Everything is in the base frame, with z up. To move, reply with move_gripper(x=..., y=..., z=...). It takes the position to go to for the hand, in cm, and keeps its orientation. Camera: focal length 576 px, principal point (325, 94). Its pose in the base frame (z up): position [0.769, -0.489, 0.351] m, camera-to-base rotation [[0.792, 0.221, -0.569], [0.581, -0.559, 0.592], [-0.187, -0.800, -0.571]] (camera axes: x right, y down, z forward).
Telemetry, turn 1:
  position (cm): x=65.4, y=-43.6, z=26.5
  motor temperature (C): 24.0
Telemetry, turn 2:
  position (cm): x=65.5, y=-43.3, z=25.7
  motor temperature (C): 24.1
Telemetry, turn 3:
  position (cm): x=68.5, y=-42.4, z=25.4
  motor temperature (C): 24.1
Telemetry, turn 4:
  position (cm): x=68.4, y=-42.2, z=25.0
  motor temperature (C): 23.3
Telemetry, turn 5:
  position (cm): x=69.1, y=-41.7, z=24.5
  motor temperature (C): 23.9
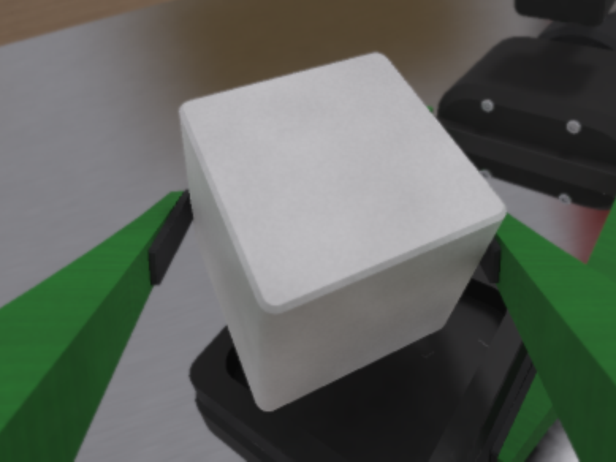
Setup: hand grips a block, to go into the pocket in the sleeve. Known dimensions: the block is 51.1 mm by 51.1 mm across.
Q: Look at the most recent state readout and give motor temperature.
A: 23.9 C

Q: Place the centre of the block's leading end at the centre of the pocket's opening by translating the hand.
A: move_gripper(x=70.4, y=-41.7, z=23.0)

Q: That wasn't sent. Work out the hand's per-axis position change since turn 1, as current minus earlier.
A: x=3.7, y=1.9, z=-2.0
